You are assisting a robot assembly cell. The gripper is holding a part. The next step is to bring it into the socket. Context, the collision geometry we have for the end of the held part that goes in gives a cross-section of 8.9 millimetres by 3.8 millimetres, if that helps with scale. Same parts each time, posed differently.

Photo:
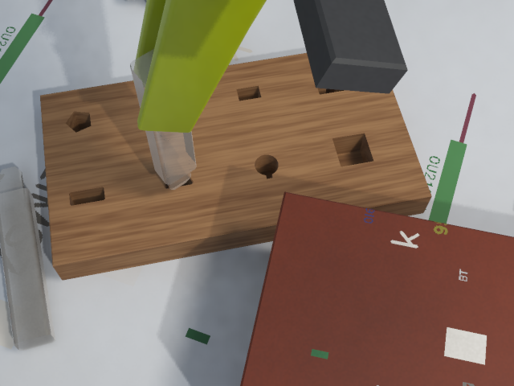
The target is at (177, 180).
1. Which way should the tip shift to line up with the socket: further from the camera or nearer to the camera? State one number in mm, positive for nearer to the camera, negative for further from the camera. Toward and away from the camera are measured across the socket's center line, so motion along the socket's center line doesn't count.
-2.0

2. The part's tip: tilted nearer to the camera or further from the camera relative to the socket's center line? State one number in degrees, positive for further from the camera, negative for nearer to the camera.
1

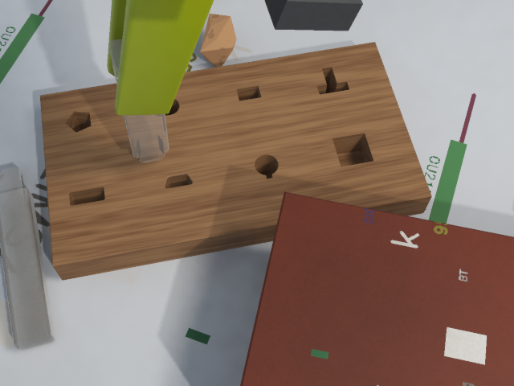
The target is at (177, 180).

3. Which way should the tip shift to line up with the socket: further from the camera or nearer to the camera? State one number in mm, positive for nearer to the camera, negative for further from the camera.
9.6

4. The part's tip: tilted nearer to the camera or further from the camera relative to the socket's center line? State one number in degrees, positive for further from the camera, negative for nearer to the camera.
7

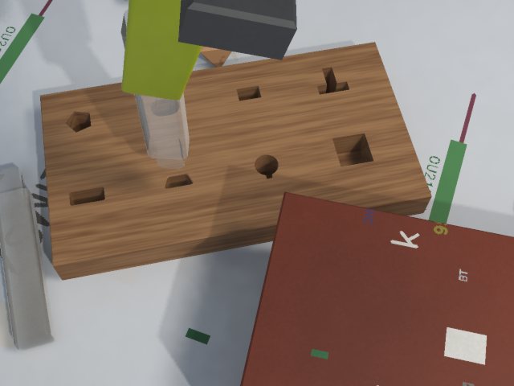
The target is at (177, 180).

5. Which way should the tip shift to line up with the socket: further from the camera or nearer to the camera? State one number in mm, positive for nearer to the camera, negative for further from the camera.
-4.5

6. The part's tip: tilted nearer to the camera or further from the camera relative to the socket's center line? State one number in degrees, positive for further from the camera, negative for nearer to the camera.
1

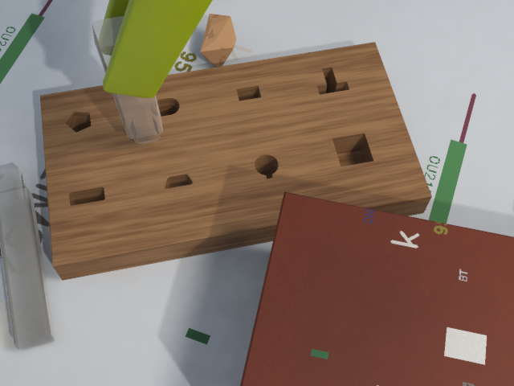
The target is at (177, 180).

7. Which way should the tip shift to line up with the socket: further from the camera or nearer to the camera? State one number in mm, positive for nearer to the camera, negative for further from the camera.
17.7

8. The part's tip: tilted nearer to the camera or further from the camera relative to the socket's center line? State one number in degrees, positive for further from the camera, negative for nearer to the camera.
7

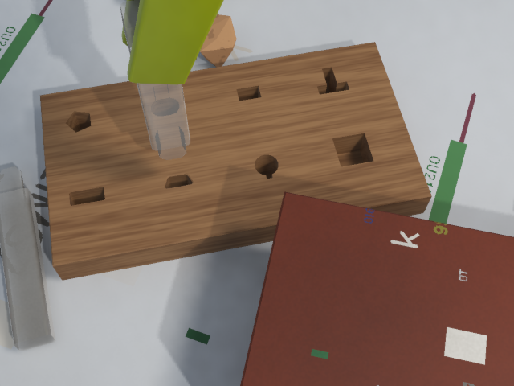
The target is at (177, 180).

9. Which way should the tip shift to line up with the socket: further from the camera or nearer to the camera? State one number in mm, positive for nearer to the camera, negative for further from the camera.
0.0

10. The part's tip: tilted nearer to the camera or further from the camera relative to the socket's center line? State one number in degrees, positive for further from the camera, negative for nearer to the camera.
0

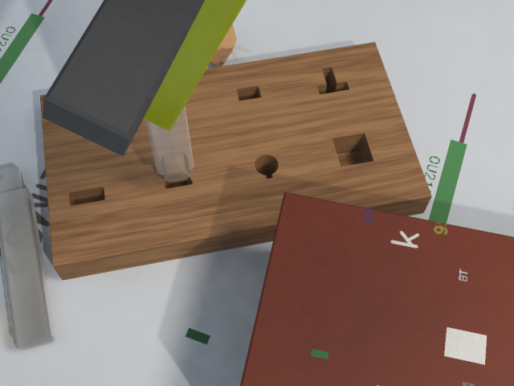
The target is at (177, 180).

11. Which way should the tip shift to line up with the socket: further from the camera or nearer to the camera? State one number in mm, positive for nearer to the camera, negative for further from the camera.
-0.1

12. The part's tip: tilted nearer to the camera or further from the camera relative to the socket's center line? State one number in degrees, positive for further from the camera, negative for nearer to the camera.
0

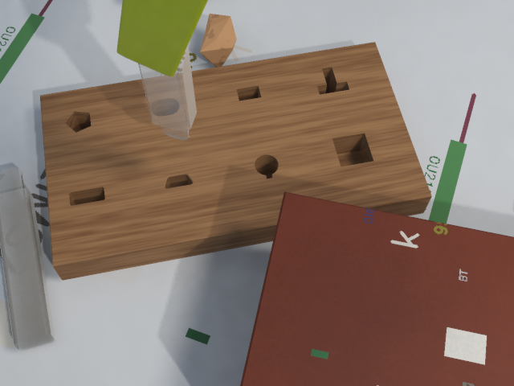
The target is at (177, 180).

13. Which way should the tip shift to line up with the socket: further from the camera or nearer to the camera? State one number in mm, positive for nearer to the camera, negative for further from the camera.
1.4

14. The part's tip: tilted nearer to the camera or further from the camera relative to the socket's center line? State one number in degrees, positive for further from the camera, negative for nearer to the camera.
3

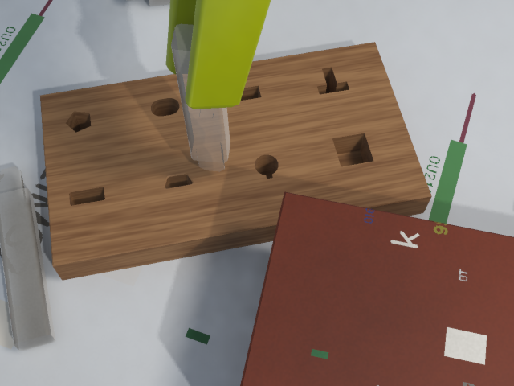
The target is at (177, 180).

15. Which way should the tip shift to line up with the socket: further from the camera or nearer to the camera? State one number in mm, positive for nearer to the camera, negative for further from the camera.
0.2

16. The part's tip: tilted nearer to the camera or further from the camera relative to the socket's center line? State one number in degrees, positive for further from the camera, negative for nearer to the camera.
0
